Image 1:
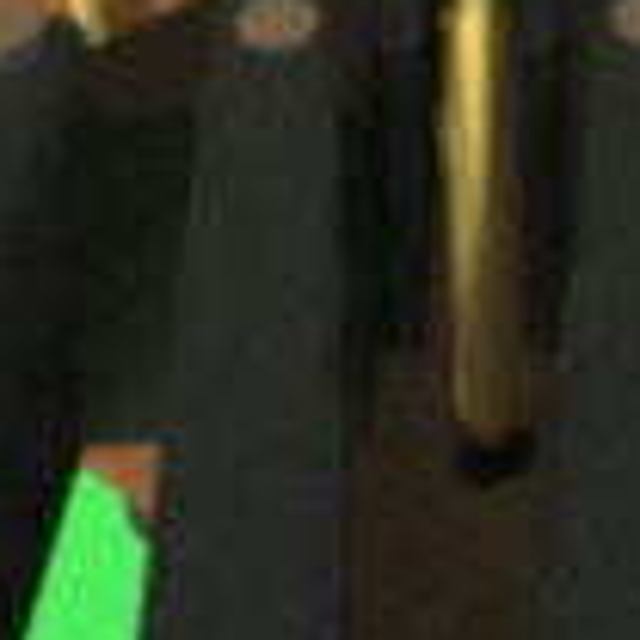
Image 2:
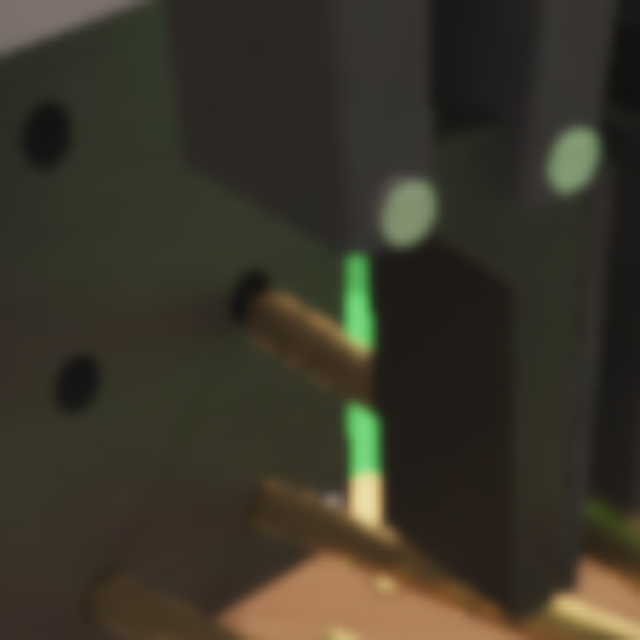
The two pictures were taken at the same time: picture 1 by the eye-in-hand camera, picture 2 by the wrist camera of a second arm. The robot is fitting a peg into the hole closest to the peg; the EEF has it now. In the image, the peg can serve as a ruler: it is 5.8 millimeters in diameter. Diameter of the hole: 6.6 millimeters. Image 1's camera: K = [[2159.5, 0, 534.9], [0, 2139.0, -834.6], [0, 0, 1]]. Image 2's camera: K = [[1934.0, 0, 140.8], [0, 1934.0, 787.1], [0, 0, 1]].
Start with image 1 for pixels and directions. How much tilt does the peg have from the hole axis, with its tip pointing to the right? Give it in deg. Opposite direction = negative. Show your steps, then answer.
Tip at [493, 434]
30 mm back along its center line: [487, 98]
If it were straight, that would be at [392, 118]
The difference has a component of 97.1 px to the right
At about 13.6 px/mm, that's 97.1 / 13.6 = 7.1 mm
Its back end leans asin(7.1 / 30) = 14° that way, so its tip points to the left
So: -14
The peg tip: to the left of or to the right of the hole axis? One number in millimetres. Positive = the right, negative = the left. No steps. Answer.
0.3
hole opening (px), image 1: [494, 450]
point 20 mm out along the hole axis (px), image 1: [427, 242]
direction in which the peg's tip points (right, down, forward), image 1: [0.01, 0.98, 0.22]
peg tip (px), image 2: [253, 308]
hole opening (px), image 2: [250, 297]
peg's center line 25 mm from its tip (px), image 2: [385, 393]
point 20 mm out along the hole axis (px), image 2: [388, 342]
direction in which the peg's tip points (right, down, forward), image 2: [-0.50, -0.52, 0.69]
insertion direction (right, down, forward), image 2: [-0.69, -0.39, 0.61]
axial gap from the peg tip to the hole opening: 0.4 mm
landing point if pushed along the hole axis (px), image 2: [251, 307]
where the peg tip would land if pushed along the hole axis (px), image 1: [494, 438]
